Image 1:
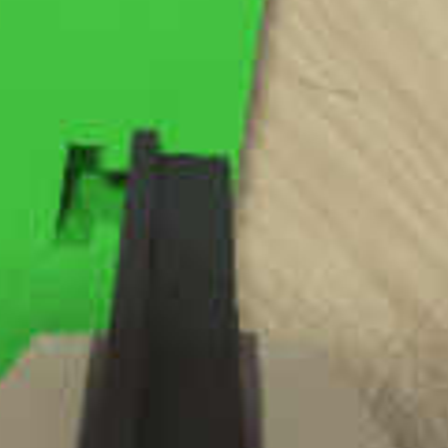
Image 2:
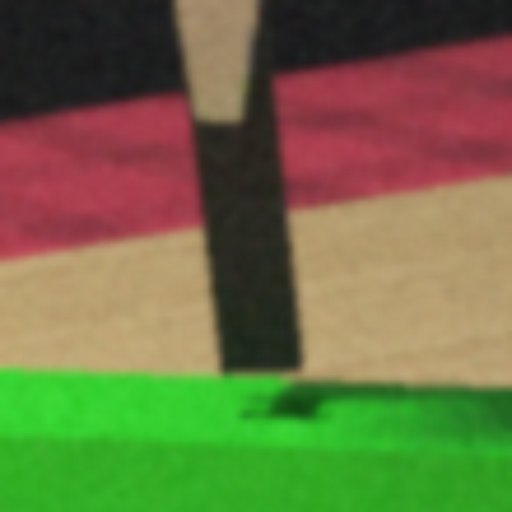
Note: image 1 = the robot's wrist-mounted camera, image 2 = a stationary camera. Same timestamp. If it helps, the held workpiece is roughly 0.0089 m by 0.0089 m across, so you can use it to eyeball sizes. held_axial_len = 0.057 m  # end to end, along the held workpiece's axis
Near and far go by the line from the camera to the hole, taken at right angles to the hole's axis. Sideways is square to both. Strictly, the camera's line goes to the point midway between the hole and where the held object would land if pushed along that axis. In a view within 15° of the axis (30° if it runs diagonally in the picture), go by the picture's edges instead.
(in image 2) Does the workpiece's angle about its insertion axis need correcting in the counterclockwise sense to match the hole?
No.
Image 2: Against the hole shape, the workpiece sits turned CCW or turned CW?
CCW
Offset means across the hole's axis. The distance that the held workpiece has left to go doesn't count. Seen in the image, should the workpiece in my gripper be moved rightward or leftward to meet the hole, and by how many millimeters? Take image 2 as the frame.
Rightward, 3.0 mm
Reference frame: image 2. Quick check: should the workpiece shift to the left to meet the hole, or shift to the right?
It should shift to the right.
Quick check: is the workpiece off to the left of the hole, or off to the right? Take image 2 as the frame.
It's off to the left.
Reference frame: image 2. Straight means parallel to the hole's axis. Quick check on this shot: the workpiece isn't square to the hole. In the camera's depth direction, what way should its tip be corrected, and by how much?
Toward the camera, 15°
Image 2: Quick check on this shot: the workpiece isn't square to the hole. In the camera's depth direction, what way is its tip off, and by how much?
Away from the camera, 15°
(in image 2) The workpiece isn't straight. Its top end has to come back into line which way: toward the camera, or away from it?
away
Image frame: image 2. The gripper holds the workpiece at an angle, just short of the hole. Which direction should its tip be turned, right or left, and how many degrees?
Left, 4 degrees
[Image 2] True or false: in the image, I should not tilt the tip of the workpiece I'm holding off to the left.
False
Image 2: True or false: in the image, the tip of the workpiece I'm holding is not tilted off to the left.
True
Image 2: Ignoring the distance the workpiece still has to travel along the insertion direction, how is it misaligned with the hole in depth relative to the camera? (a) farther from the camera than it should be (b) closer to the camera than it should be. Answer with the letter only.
a
